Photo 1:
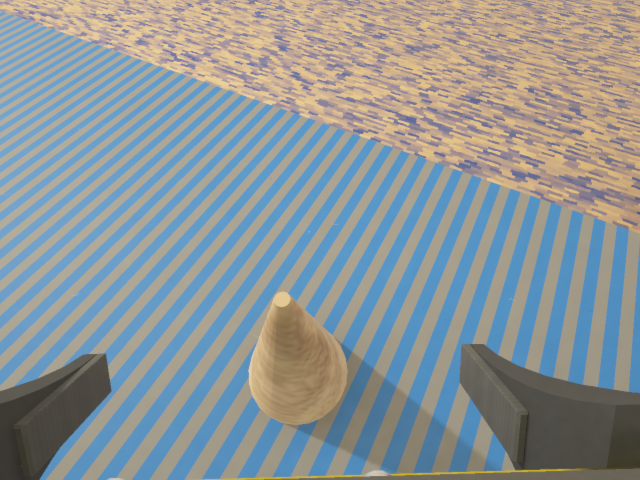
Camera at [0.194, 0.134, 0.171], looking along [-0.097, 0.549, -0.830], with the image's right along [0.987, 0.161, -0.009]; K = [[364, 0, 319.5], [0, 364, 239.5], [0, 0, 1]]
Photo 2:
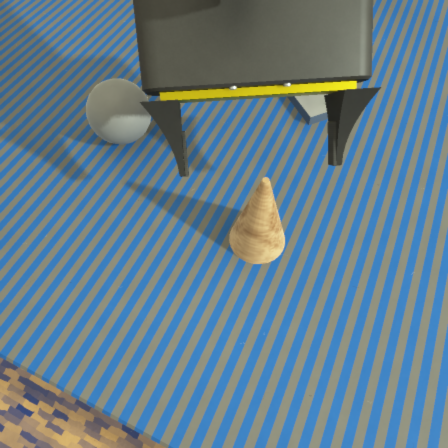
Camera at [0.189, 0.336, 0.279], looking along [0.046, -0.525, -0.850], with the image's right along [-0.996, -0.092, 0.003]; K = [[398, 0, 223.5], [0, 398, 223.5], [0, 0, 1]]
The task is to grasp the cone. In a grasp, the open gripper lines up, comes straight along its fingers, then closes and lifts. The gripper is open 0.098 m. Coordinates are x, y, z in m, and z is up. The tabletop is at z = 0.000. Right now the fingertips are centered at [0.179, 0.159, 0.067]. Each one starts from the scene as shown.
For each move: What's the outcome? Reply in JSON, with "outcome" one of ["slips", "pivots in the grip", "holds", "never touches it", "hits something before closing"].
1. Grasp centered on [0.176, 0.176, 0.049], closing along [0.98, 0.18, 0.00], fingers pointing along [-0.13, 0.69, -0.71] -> {"outcome": "holds"}
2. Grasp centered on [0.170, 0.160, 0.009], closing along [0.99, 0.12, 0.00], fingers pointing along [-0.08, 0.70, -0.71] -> {"outcome": "slips"}
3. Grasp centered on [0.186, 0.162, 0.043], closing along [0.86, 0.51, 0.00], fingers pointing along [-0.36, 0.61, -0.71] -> {"outcome": "never touches it"}
